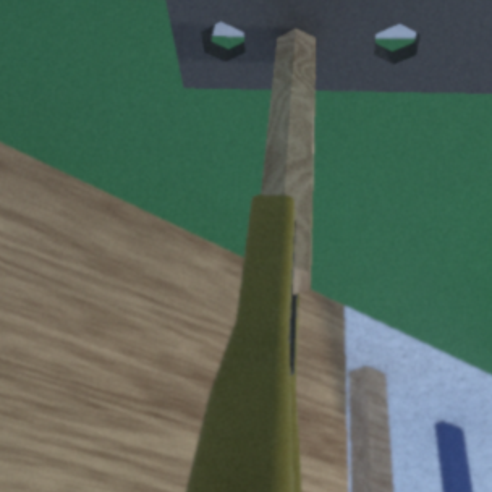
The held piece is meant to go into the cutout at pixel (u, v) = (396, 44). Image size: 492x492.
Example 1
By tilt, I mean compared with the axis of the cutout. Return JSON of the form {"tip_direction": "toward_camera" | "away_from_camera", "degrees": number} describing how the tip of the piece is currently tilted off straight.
{"tip_direction": "away_from_camera", "degrees": 1.5}
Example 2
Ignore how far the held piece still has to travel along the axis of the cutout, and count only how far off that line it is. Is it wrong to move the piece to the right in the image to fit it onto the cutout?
No
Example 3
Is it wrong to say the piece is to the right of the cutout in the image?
Yes
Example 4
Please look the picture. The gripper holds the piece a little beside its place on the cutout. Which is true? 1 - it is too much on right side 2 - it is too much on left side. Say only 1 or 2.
2
